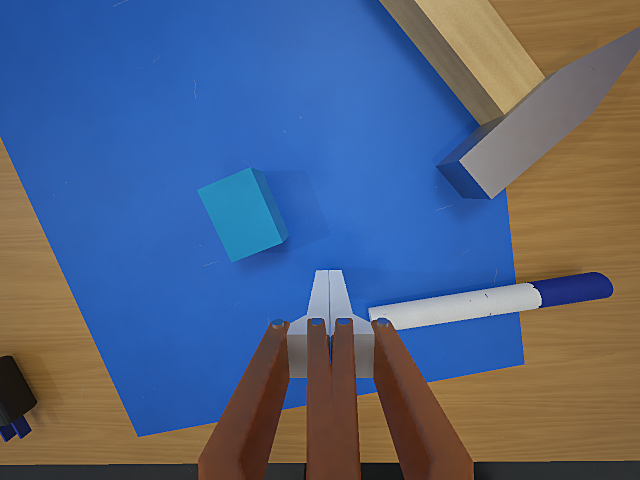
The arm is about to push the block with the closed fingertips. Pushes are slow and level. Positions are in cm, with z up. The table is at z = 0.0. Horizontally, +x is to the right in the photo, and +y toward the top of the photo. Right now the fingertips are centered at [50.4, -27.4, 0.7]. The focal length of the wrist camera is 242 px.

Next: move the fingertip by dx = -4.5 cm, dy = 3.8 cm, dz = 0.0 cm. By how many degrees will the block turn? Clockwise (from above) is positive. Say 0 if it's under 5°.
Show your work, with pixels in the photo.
The push goes from [329, 284] to [256, 224].
In the photo, it goes mostly left.
The center of mass is at [247, 214].
The push's line passes through the center of mass.
Pushing left, through the center of mass, slides it with almost no turn.
Answer: 0
